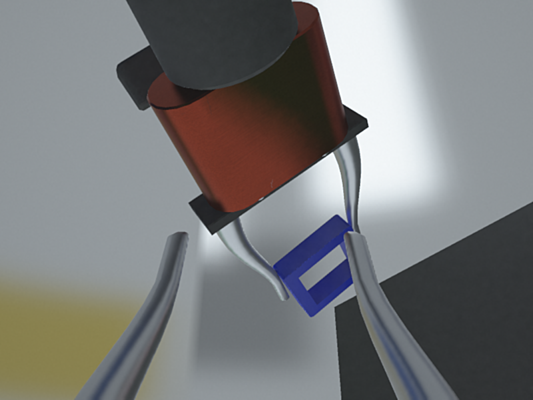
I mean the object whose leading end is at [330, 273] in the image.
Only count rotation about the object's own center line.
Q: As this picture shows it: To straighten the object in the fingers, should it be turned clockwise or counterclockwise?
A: clockwise
